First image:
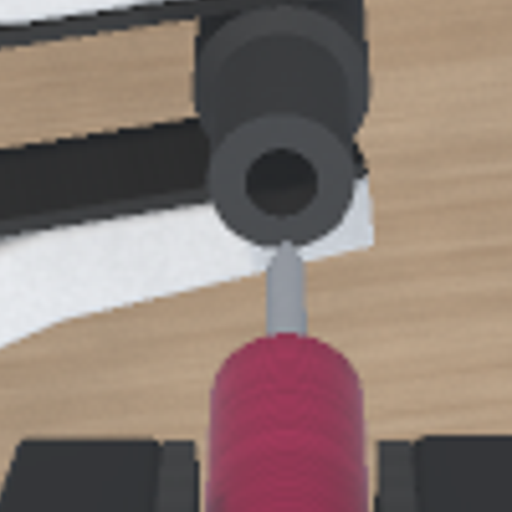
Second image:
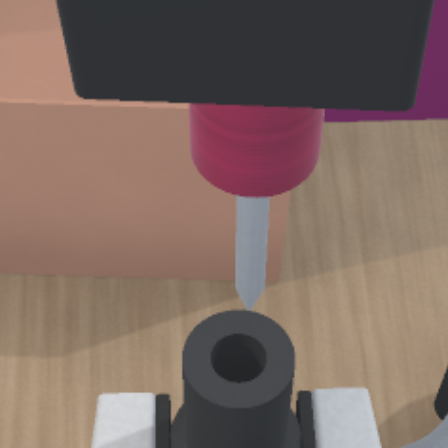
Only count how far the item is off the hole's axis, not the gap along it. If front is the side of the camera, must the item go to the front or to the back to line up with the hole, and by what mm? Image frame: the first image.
To the front, 0.7 mm.
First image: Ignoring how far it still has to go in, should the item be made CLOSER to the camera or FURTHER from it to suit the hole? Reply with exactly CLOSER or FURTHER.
CLOSER
